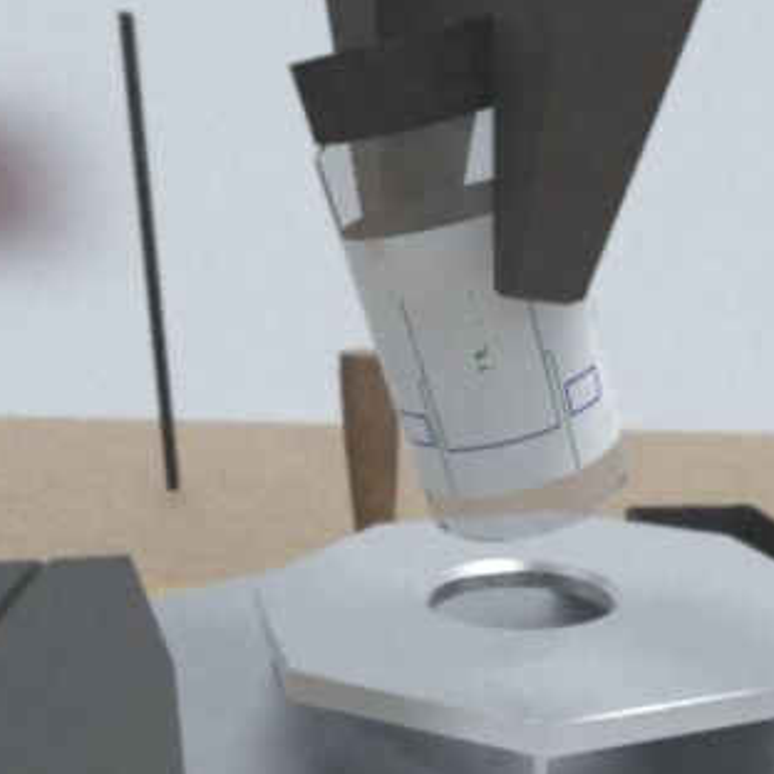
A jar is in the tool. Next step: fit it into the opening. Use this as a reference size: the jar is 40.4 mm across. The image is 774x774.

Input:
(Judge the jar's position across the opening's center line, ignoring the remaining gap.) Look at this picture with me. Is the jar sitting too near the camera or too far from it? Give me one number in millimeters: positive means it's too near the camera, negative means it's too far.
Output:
+22.5 mm
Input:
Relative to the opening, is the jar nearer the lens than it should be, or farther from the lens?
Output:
Nearer
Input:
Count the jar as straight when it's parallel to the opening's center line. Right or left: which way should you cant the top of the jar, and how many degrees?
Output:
Right, 15 degrees
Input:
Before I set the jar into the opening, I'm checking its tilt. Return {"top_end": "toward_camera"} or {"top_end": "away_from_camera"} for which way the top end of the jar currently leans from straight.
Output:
{"top_end": "toward_camera"}
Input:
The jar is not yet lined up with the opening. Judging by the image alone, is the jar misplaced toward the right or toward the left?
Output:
Toward the right
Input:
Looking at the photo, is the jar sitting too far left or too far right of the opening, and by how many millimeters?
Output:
Too far right, 1.8 mm
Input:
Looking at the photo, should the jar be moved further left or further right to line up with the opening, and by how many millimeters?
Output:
Further left, 1.8 mm
